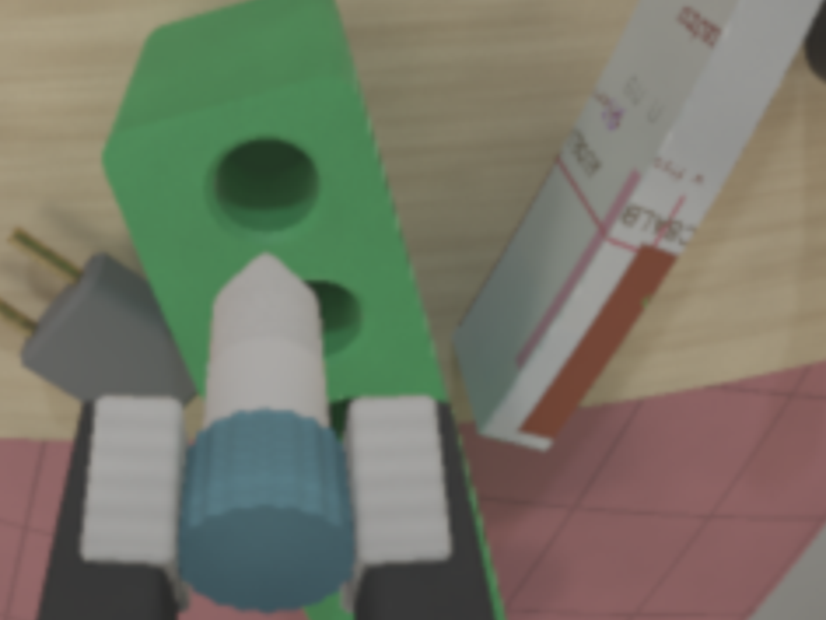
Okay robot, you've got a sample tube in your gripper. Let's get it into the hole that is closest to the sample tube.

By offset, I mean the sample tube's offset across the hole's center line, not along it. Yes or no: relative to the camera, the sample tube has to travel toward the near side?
No
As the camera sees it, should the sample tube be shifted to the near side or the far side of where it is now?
the far side
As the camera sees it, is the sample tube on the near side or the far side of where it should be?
the near side
